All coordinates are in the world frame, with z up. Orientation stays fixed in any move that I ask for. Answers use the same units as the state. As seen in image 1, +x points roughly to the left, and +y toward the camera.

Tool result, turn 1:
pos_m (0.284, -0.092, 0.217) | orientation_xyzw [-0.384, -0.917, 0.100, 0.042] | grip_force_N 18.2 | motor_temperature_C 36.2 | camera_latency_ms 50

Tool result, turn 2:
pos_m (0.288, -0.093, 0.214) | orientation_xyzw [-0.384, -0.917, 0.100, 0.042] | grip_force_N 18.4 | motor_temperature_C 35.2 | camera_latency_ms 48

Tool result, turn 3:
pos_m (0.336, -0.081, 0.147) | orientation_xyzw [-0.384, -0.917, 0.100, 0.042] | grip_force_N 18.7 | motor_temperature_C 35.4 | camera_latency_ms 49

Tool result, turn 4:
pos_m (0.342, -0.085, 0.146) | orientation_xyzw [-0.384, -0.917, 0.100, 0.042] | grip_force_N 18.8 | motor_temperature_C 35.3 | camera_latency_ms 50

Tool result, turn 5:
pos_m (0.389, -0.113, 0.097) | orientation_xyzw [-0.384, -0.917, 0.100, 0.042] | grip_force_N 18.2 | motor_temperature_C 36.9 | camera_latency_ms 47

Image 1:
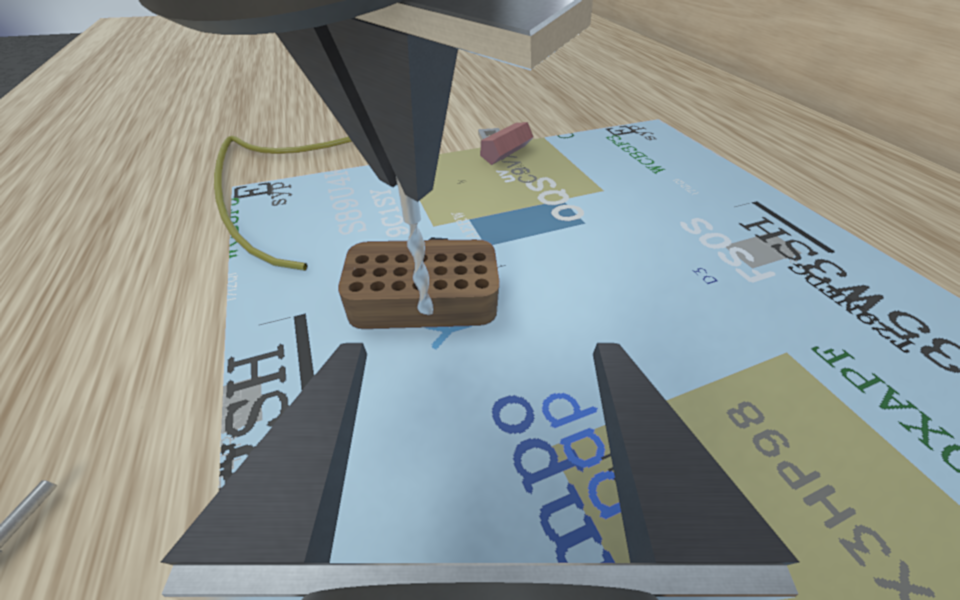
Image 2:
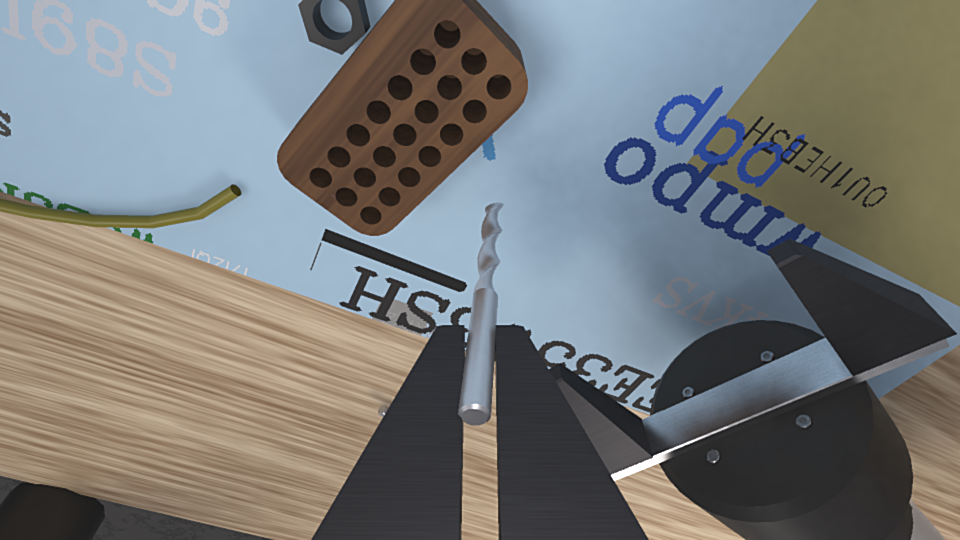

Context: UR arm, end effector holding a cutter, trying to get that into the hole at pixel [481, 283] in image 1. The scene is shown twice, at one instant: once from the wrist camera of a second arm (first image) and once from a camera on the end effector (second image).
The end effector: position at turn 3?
(0.336, -0.081, 0.147)
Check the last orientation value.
[-0.384, -0.917, 0.100, 0.042]
